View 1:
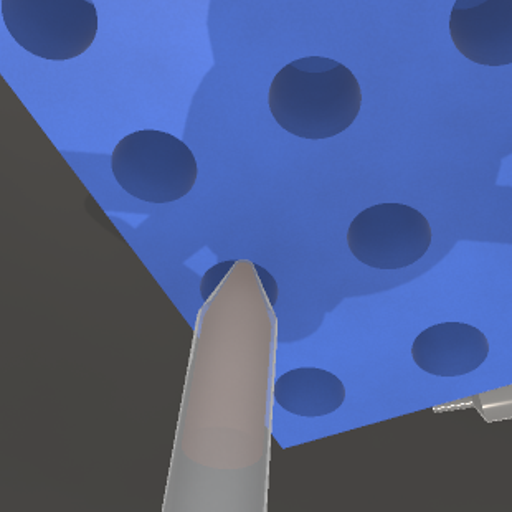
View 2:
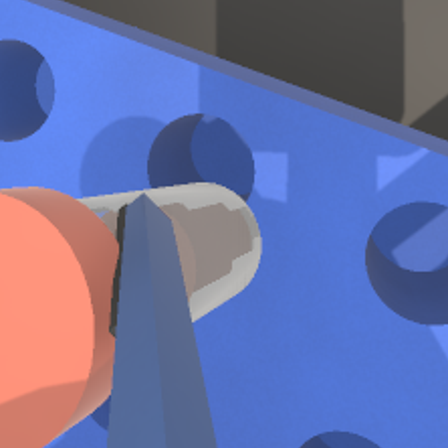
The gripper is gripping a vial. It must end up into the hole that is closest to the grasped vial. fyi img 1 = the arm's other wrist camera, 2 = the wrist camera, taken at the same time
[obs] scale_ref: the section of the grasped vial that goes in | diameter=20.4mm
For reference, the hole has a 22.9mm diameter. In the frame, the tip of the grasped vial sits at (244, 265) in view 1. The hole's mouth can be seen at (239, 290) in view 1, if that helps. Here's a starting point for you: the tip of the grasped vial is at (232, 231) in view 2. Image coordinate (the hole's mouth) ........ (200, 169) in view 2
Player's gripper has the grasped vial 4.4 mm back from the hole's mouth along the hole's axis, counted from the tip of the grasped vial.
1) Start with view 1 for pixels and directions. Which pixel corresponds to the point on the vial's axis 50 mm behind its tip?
(222, 448)

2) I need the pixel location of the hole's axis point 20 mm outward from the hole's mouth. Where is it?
(230, 345)

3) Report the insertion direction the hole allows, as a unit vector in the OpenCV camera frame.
[0.05, -0.45, 0.89]

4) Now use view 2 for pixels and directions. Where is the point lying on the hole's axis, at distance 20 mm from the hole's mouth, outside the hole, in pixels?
(176, 183)

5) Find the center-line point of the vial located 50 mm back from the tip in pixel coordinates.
(137, 266)

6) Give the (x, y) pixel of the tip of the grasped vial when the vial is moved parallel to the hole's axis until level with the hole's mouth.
(236, 227)

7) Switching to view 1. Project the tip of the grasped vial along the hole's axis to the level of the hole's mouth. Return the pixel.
(245, 254)

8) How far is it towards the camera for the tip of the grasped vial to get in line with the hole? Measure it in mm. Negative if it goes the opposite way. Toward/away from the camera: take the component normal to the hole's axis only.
-14

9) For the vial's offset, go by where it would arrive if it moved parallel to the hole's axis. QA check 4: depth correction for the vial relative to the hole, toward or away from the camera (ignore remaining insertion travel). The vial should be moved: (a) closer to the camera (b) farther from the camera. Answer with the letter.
b

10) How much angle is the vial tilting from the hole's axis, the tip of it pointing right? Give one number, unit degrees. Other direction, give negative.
-1

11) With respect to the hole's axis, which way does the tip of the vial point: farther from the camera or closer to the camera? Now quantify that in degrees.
closer, 7°

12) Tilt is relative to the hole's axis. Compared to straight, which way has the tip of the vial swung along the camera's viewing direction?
Toward the camera
